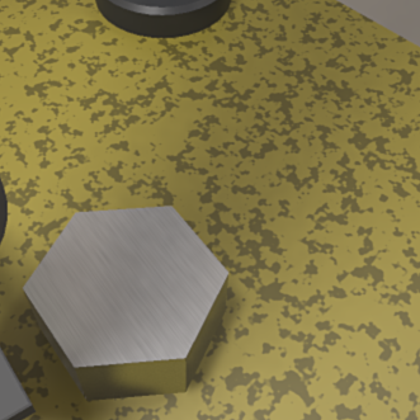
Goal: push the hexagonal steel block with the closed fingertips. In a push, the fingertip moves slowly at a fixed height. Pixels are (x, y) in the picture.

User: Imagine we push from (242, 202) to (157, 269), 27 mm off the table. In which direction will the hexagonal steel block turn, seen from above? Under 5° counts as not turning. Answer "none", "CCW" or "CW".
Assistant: none
